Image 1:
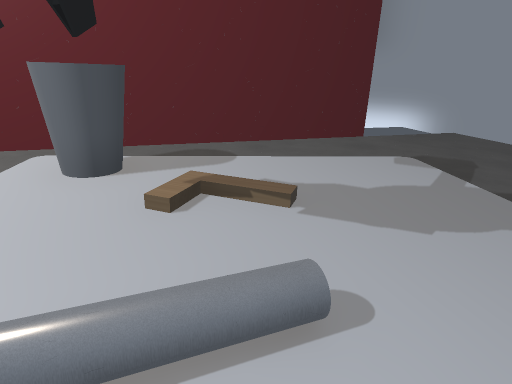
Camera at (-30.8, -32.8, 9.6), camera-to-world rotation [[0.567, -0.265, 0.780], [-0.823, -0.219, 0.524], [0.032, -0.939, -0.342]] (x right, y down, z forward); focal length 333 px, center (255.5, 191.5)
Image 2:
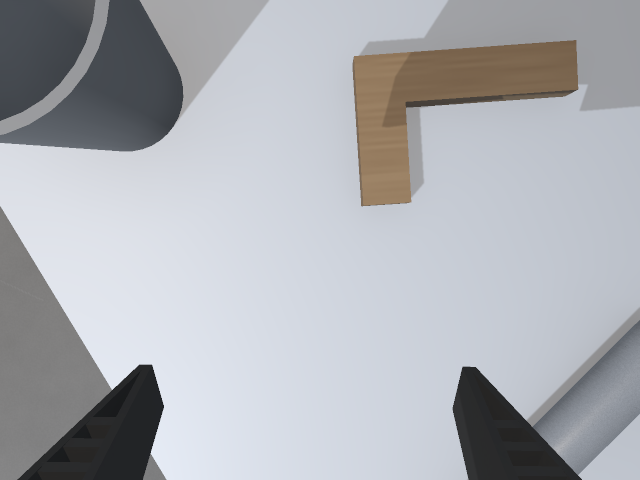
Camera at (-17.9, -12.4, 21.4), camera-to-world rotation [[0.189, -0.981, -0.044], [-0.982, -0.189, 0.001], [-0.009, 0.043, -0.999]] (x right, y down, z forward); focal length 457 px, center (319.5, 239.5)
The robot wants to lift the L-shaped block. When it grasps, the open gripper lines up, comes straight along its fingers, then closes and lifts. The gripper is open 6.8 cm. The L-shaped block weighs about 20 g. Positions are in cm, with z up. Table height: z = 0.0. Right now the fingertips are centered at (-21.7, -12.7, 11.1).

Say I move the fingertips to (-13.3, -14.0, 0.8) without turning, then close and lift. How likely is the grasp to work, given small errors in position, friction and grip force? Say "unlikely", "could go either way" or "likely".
likely

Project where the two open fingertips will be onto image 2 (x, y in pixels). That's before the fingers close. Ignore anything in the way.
(304, 126) and (457, 126)

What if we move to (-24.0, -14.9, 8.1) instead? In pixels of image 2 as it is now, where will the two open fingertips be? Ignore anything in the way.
(254, 438) and (483, 440)

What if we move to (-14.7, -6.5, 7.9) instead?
(32, 74) and (264, 75)

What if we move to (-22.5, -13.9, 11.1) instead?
(205, 429) and (503, 431)

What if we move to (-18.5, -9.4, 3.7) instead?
(157, 221) and (333, 222)

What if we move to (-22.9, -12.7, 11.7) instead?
(139, 447) and (453, 450)

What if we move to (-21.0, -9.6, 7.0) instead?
(112, 299) and (326, 300)

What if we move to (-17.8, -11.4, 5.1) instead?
(202, 213) and (393, 213)
